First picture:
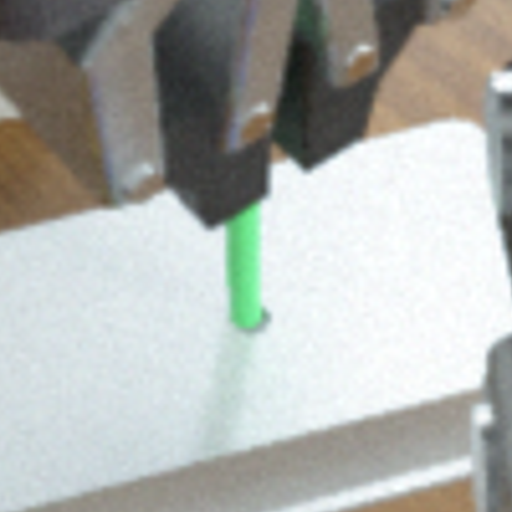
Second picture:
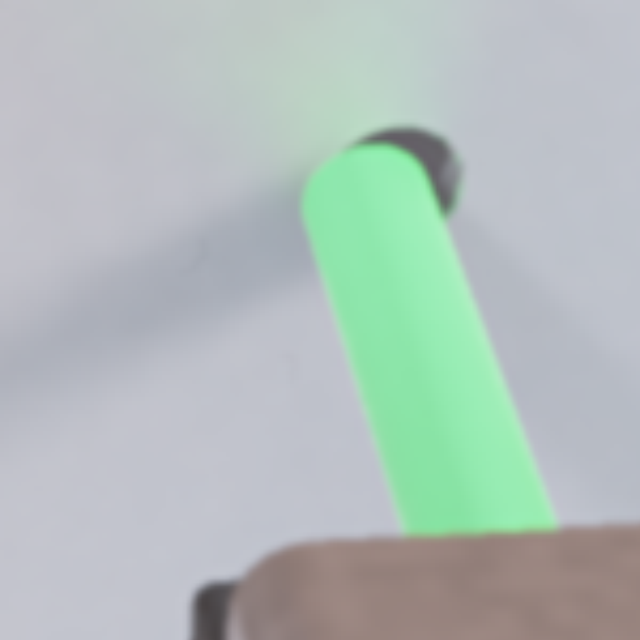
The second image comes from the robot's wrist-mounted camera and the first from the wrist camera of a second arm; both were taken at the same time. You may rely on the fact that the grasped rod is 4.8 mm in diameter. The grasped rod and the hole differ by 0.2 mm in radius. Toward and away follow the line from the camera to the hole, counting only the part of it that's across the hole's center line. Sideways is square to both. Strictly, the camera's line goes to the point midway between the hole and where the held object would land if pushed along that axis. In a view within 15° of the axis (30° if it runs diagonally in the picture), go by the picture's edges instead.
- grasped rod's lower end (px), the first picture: x=244, y=313
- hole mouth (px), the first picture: x=251, y=318
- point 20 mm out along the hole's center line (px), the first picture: x=250, y=233
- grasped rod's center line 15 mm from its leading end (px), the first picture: x=243, y=250
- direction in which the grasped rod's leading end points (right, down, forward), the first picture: [0.05, 0.60, 0.80]
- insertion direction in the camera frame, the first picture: [0.05, 0.60, 0.80]
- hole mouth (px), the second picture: x=394, y=187
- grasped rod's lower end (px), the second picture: x=365, y=200
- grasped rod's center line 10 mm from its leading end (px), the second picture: x=413, y=340
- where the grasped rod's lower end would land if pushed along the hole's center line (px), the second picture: x=364, y=198
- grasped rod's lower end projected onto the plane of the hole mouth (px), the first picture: x=244, y=314
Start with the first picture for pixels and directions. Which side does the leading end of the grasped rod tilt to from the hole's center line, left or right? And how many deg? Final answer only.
0.0°
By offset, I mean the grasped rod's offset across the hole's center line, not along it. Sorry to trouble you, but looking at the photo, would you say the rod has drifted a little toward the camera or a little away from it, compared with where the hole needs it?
away
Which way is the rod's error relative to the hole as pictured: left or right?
Left
